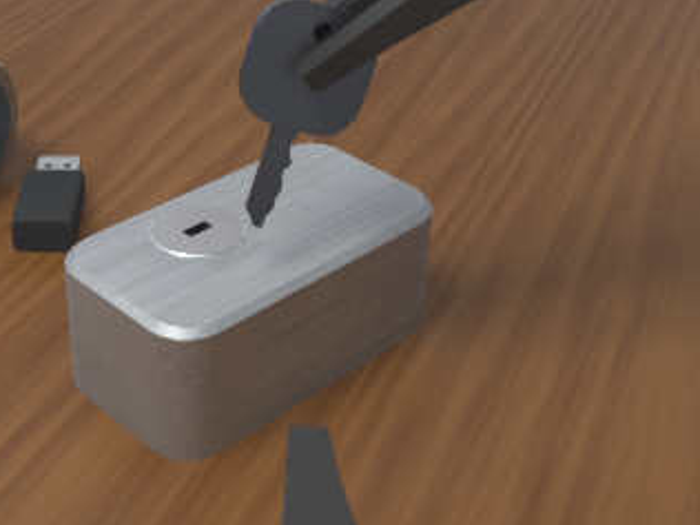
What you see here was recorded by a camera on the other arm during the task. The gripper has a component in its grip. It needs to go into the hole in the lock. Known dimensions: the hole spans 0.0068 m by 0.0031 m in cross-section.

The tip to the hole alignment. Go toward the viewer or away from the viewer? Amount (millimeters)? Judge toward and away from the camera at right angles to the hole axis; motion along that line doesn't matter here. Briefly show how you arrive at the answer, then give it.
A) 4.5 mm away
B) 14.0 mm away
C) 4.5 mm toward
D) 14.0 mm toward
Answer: Tip at [255, 225], hole at [197, 229]
Gap along the axis ≈ 9.9 mm
Pushed straight in, it lands at [255, 264]
Its miss has a component of 35.0 px toward the viewer
Scale that way ≈ 2.5 px/mm
Offset = 35.0 / 2.5 = 14.0 mm
Answer: B
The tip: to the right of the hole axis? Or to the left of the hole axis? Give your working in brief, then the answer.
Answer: Tip at [255, 225], hole at [197, 229]
Gap along the axis ≈ 9.9 mm
Pushed straight in, it lands at [255, 264]
Its miss has a component of 57.6 px to the right
Scale that way ≈ 4.58 px/mm
Offset = 57.6 / 4.58 = 12.6 mm
Answer: Right
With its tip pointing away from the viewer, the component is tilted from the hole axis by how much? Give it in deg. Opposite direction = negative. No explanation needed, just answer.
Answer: -17
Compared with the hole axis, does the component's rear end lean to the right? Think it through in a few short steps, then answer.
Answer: Tip at [255, 225]
30 mm back along its center line: [300, 89]
If it were straight, that would be at [258, 96]
The difference has a component of 44.7 px to the right
At about 4.98 px/mm, that's 44.7 / 4.98 = 9.0 mm
Its rear end leans asin(9.0 / 30) = 17° that way, so its tip points to the left
Answer: Yes
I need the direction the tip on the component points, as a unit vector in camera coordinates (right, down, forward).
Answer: [-0.31, 0.92, 0.25]
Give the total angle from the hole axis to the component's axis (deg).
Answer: 24 degrees
